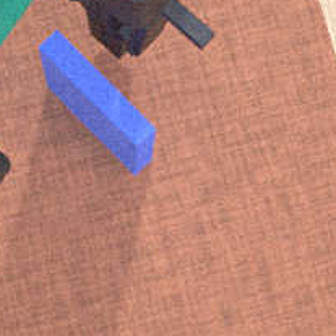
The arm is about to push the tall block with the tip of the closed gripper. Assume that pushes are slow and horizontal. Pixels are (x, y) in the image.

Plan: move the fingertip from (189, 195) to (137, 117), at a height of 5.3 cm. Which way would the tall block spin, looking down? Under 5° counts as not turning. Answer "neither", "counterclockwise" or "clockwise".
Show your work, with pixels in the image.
In the image, it goes mostly up.
The center of mass is at (98, 106). Projected to the push's height, it's at (97, 100).
The push's line passes right of the center of mass.
Pushing up, right of the center of mass, turns it counterclockwise.
Answer: counterclockwise
